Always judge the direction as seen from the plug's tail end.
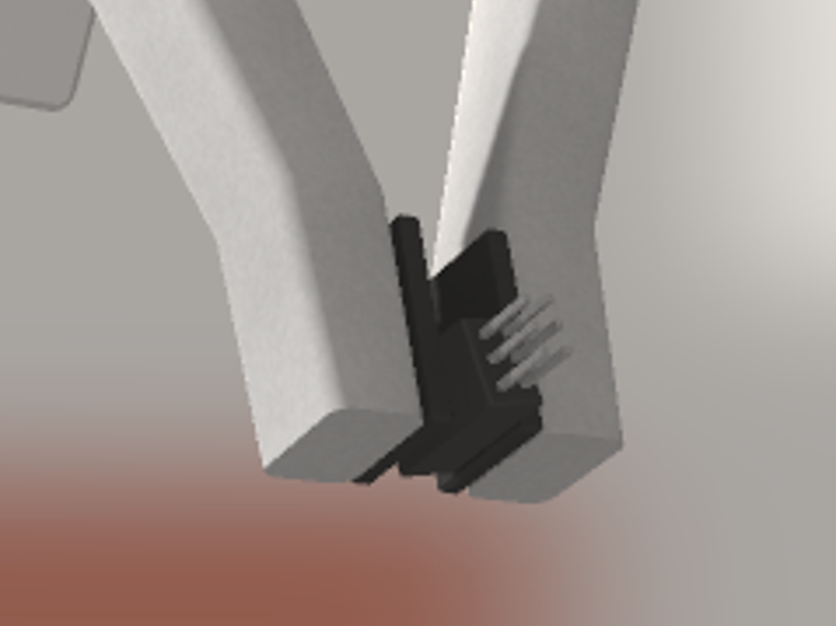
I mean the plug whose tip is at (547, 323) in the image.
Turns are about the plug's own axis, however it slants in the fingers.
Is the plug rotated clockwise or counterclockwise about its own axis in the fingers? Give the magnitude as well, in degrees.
clockwise, 10°
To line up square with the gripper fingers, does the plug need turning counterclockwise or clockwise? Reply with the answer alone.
counterclockwise
